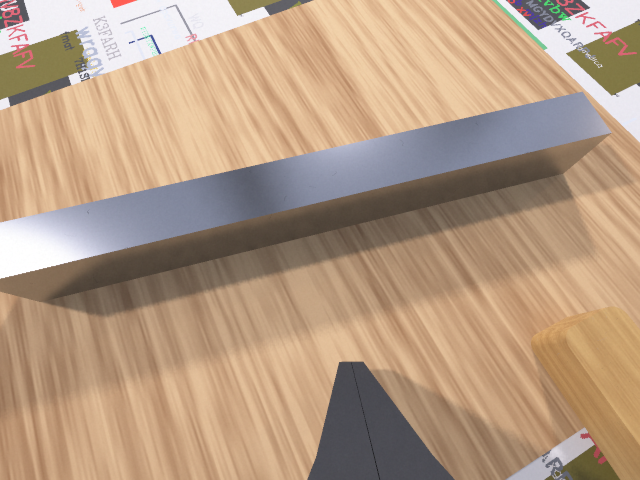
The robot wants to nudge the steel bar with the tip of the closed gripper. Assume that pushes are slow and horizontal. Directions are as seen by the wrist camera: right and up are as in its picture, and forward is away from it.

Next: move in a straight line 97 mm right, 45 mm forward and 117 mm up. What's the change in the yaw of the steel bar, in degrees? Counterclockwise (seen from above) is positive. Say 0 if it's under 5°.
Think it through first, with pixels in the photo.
The push goes from [350, 366] to [536, 100].
In the photo, it goes mostly up.
The center of mass is at [311, 196]. Projected to the push's height, it's at [312, 202].
The push's line passes right of the center of mass.
Pushing up, right of the center of mass, turns it counterclockwise.
Answer: 13

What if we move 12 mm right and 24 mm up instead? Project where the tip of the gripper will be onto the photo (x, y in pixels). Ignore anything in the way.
[382, 300]
